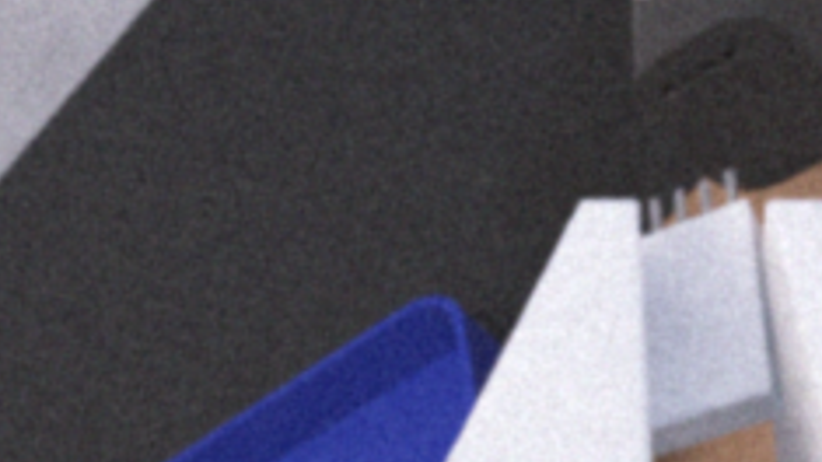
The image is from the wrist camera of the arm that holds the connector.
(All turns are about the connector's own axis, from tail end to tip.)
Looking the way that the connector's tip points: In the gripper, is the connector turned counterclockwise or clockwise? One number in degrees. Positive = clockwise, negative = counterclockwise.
-25
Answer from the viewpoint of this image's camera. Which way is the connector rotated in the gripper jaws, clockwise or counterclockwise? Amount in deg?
Counterclockwise, 25°
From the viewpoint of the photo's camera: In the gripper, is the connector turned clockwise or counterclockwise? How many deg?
Counterclockwise, 25°
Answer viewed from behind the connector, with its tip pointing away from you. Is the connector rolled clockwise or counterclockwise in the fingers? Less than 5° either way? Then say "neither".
Counterclockwise
